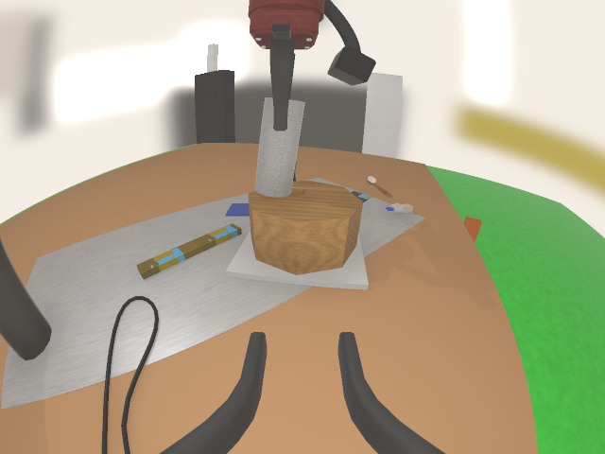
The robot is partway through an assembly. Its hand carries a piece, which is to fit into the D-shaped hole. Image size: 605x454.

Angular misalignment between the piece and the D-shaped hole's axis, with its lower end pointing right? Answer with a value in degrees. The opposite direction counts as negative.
-7

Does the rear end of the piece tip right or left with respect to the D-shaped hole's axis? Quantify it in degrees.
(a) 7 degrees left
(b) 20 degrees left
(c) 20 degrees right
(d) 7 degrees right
d

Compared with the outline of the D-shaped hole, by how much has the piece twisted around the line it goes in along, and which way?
Anticlockwise, 17°.

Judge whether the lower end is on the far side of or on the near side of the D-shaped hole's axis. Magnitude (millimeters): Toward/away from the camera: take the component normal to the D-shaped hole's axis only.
Unclear from this view: probably between 12.0 mm to the near side and 2.0 mm to the far side. I'd look again from closer, or from another side.
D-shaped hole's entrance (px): (287, 190)
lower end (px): (273, 190)
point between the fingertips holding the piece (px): (281, 128)
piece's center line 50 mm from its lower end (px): (278, 144)
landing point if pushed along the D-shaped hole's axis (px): (273, 192)
